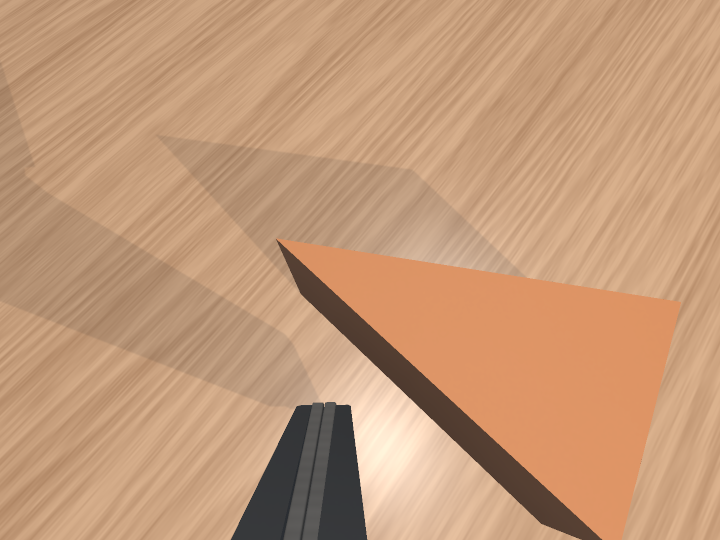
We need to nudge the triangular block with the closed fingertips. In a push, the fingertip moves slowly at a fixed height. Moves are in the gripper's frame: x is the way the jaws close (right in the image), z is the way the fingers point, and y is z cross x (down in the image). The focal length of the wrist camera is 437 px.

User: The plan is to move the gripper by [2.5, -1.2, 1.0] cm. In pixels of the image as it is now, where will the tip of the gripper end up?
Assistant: [443, 341]

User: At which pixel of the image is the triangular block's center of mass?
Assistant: [488, 366]

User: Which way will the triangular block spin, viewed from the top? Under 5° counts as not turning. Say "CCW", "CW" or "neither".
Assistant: CW
